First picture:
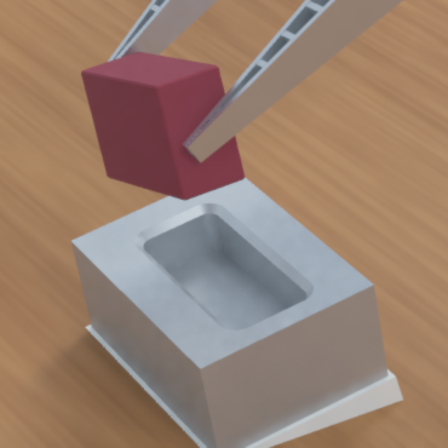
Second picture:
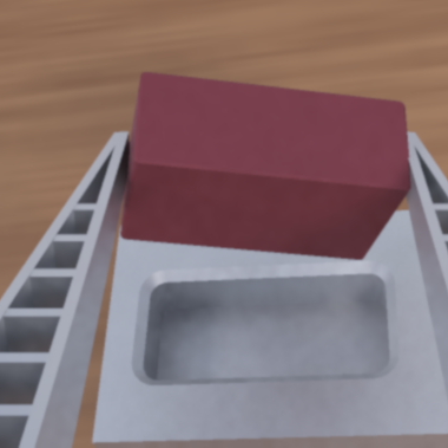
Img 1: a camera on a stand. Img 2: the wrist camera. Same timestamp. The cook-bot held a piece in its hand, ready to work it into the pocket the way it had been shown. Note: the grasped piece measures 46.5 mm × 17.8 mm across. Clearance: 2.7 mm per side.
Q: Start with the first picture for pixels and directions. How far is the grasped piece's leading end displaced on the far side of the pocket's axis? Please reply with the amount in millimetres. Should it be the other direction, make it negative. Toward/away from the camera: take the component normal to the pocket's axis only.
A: -3.1
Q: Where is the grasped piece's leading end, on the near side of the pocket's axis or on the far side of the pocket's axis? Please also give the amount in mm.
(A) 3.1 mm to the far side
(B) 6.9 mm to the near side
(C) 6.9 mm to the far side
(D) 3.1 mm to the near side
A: D
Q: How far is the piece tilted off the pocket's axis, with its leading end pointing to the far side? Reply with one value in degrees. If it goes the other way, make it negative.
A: -19
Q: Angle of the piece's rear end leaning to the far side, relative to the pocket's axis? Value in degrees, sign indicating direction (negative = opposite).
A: 19
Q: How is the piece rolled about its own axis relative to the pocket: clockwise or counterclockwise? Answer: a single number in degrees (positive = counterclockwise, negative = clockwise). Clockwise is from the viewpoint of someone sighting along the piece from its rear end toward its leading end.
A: 1
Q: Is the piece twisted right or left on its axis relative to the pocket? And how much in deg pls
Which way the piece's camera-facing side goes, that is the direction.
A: 1 deg right
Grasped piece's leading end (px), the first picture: (174, 178)
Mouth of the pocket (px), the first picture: (221, 264)
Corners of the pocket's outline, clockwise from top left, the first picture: (137, 238), (210, 204), (311, 291), (233, 329)
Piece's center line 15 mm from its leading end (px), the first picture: (160, 122)
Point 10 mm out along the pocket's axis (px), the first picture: (215, 233)
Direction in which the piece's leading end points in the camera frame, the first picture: [0.24, 0.95, 0.21]
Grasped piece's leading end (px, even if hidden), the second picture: (245, 208)
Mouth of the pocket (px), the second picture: (264, 321)
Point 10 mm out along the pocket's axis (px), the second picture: (258, 298)
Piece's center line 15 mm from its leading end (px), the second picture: (259, 170)
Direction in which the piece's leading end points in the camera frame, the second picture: [-0.20, 0.52, 0.83]
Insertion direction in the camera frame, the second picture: [0.13, 0.61, 0.78]
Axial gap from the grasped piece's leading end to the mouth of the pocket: 31.1 mm
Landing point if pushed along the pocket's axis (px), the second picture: (265, 287)
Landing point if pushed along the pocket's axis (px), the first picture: (194, 276)
